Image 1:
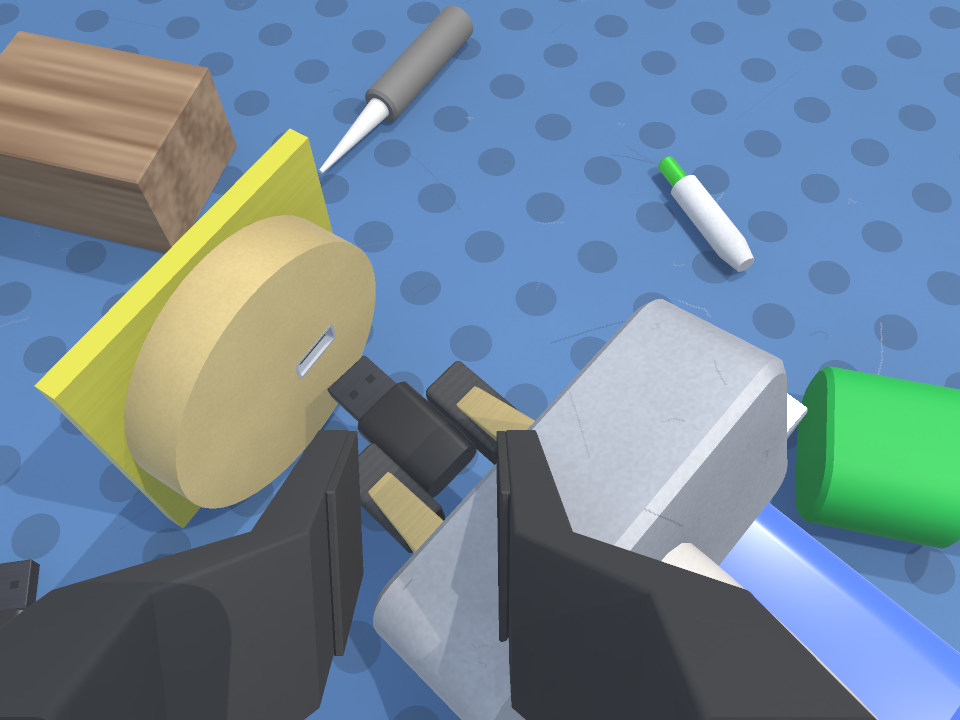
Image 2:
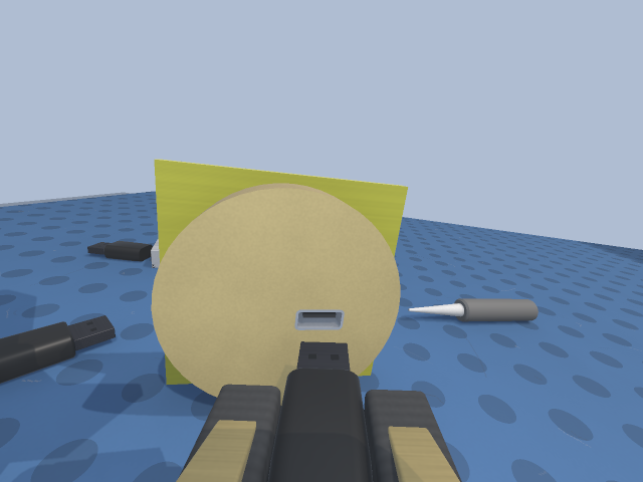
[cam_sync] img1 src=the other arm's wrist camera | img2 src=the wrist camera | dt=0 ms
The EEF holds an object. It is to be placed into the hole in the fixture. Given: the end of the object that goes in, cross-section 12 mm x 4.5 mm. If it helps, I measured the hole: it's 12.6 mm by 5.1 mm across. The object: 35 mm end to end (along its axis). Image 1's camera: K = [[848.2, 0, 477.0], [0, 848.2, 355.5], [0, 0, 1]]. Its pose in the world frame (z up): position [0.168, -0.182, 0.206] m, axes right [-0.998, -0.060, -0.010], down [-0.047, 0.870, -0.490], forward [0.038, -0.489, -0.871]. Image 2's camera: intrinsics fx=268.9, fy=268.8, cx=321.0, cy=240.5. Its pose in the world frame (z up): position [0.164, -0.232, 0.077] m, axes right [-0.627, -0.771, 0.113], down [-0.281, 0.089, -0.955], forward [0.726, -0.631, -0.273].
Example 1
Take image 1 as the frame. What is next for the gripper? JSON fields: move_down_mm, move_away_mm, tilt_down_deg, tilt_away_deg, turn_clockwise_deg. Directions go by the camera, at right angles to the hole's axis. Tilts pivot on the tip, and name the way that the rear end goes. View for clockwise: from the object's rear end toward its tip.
{"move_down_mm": -1.1, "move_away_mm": -2.8, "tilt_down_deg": -11, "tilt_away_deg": 4, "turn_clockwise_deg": 5}

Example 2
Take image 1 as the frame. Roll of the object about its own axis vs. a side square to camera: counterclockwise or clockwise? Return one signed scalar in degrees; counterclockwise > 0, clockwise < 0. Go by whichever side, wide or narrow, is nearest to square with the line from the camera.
-9
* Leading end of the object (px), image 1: x=347, y=375
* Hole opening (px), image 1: x=316, y=351
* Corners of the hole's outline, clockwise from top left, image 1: x=330, y=326, x=334, y=337, x=301, y=377, x=297, y=366
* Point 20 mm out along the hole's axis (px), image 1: x=385, y=392
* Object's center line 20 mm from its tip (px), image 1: x=406, y=429
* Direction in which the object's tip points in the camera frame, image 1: [-0.72, -0.60, 0.35]
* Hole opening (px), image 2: x=319, y=319
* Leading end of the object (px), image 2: x=323, y=349
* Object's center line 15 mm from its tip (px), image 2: x=322, y=396
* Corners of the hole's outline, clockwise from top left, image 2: x=298, y=312, x=342, y=312, x=339, y=327, x=297, y=327
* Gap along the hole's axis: 9 mm
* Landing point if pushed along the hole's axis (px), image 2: x=318, y=329
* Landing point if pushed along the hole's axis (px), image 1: x=318, y=358
